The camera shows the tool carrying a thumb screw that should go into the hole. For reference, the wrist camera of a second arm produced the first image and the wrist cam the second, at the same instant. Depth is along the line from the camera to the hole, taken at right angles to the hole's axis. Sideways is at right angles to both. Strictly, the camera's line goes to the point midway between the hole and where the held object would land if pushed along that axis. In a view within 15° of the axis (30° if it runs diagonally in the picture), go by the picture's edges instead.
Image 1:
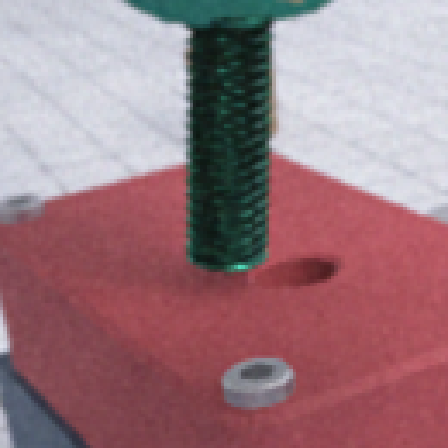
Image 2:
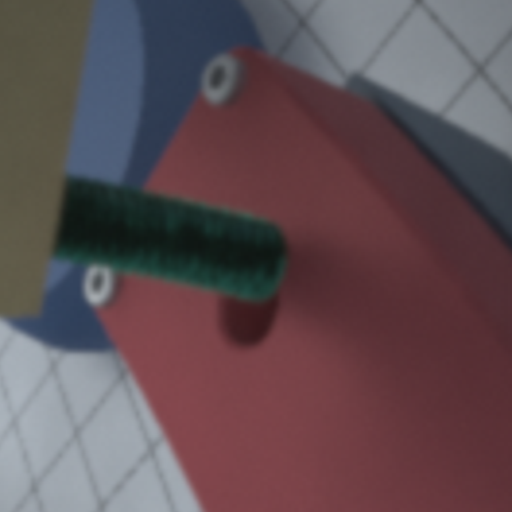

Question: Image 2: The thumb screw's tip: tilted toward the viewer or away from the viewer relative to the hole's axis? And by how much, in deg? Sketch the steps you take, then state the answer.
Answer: Tip at [266, 261]
20 mm back along its center line: [109, 226]
If it were straight, that would be at [124, 218]
The difference has a component of 14.9 px away from the viewer
At about 5.07 px/mm, that's 14.9 / 5.07 = 2.9 mm
Its tail end leans asin(2.9 / 20) = 8° that way, so its tip points toward the viewer
Final answer: Toward, 8 degrees
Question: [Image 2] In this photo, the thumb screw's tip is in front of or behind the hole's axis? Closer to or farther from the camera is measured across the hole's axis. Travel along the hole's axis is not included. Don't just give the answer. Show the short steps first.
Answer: Image 2: tip at [266, 261], hole at [247, 305]
Image 1: tip at [226, 257], hole at [295, 269]
Let g be the gap along the axis, d the offset away from image 2's camera, and s the offset downward in image 2
s ≈ -5.9 mm
In image 2 it looks -1.0 mm out along the axis: 0.77 g + 0.63 d + 0.02 s = -1.0
In image 1 it looks 2.4 mm out along the axis: 0.93 g - 0.21 d + 0.29 s = 2.4
Solving: g = 3.2 mm, d = -5.3 mm
Final answer: In front
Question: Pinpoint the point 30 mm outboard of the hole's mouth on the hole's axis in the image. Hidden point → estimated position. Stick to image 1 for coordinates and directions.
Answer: [261, 19]
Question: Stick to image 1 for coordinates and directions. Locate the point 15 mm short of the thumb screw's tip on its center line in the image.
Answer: [228, 134]
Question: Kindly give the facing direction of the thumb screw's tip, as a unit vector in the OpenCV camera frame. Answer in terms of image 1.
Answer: [-0.06, 0.92, 0.39]
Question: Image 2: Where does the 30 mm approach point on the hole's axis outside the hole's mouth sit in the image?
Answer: [33, 250]
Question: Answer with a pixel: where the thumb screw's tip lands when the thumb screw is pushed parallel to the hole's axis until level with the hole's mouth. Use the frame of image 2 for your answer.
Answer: [287, 268]
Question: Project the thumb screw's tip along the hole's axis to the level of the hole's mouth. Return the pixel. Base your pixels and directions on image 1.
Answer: [230, 283]
